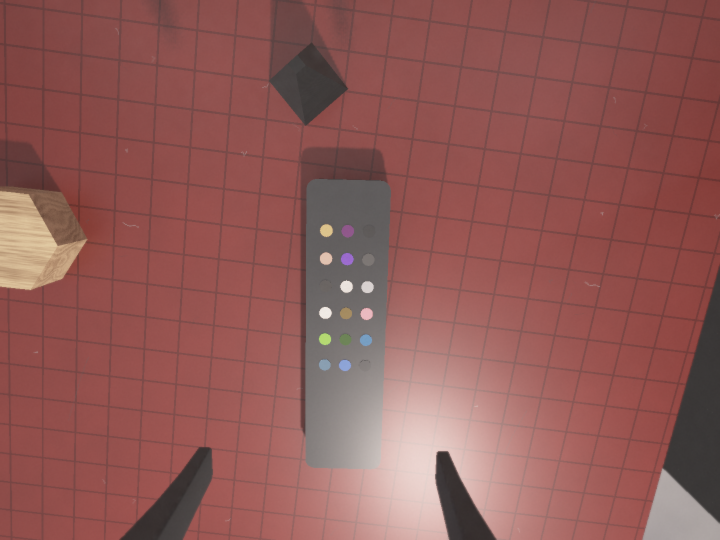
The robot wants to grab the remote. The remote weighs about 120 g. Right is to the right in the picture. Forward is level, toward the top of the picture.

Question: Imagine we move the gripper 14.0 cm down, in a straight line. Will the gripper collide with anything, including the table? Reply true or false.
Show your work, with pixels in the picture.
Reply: Path of the gripper's tip: [324, 463] to [341, 324]
Height above the table: 15.4 cm to 1.4 cm
Nothing is in the way.
Answer: false
